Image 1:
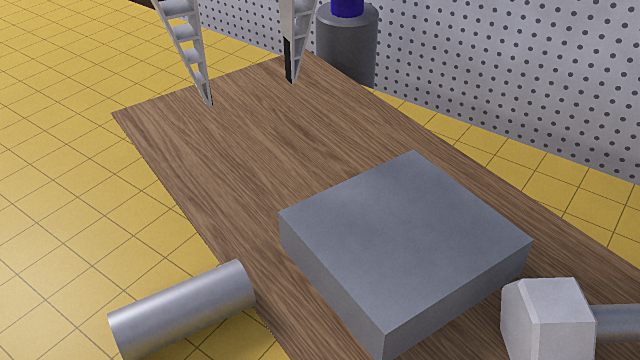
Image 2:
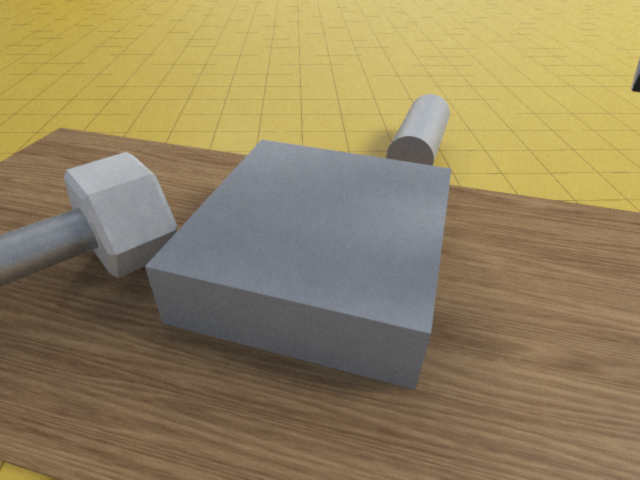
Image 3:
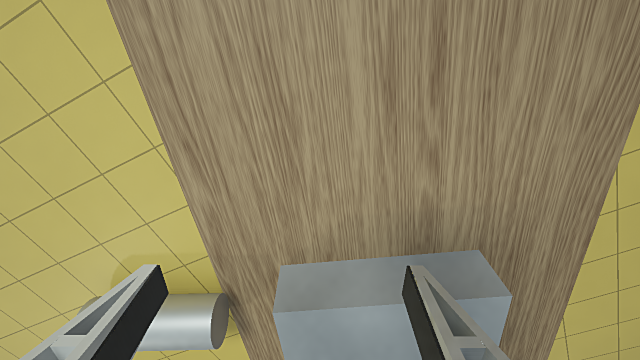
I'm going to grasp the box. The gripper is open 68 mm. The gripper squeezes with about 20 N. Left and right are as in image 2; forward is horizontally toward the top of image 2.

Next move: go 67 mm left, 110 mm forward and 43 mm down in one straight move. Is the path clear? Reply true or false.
true
